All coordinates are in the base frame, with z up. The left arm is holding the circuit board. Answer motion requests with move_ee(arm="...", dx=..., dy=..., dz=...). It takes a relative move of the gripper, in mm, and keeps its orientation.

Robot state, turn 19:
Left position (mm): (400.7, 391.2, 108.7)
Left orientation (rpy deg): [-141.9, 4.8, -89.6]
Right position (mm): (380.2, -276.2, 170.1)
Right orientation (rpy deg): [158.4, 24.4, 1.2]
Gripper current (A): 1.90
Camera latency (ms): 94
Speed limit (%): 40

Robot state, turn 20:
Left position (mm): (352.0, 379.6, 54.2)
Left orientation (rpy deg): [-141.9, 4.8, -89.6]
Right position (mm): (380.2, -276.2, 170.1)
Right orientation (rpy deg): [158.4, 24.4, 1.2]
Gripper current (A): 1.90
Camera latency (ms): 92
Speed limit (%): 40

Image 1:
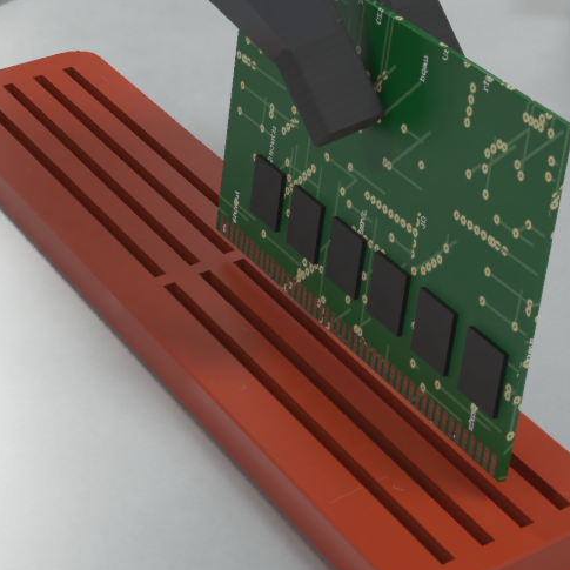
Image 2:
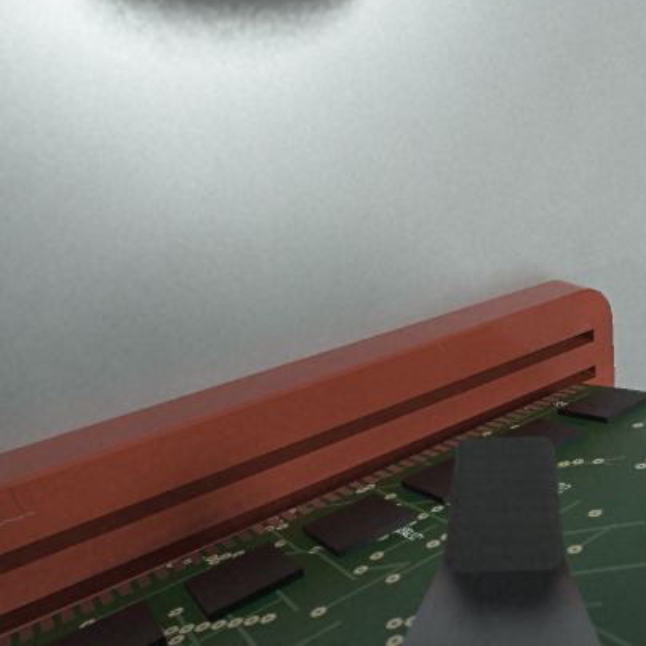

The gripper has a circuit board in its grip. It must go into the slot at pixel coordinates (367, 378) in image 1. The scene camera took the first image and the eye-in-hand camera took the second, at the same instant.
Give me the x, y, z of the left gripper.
(352.0, 379.6, 54.2)

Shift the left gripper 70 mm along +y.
move_ee(arm="left", dx=0.0, dy=70.0, dz=0.0)

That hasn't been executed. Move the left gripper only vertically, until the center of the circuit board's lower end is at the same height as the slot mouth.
move_ee(arm="left", dx=0.0, dy=0.0, dz=-3.5)

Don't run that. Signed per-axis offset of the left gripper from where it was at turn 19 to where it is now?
(-48.7, -11.6, -54.5)
